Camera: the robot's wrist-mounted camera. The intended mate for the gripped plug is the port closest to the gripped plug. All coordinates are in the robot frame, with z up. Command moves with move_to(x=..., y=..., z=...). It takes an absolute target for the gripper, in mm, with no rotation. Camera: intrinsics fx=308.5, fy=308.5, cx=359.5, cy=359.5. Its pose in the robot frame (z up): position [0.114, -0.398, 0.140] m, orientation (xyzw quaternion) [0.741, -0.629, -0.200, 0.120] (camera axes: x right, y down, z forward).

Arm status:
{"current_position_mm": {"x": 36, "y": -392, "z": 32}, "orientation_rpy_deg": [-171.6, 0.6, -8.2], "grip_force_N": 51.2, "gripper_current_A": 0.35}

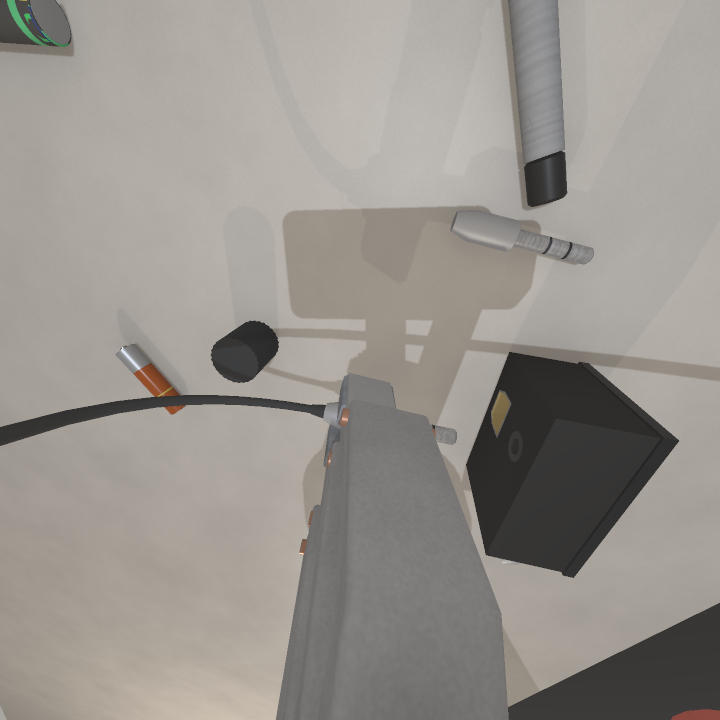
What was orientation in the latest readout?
[-171.6, 0.6, -8.2]

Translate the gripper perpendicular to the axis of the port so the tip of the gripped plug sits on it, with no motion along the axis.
move_to(x=37, y=-392, z=32)
